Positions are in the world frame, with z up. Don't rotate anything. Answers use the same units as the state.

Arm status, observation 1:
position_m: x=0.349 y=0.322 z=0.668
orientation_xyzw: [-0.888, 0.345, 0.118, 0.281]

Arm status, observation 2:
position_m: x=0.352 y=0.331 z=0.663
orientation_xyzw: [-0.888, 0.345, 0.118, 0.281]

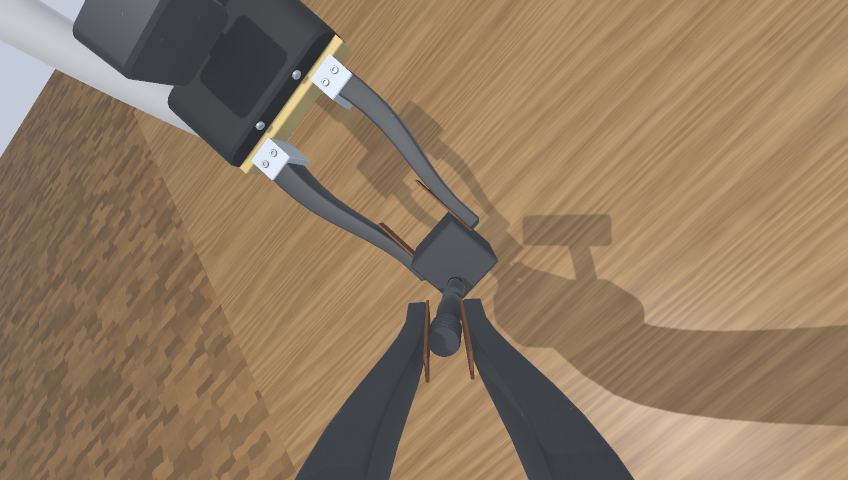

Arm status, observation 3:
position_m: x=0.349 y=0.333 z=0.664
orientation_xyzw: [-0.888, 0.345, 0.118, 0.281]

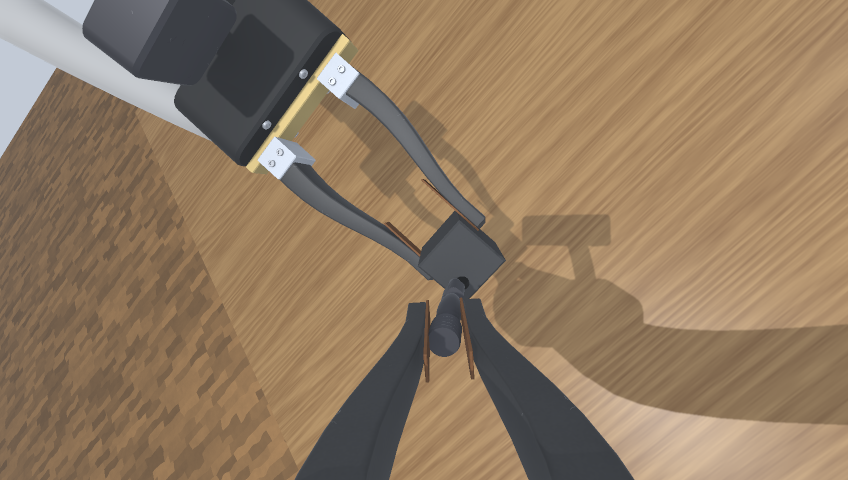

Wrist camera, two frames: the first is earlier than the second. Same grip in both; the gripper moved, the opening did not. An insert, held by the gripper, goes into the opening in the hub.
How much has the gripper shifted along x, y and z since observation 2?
x=-0.003 y=0.002 z=0.001
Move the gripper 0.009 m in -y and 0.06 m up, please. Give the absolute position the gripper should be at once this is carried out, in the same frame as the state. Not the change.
x=0.349 y=0.324 z=0.724
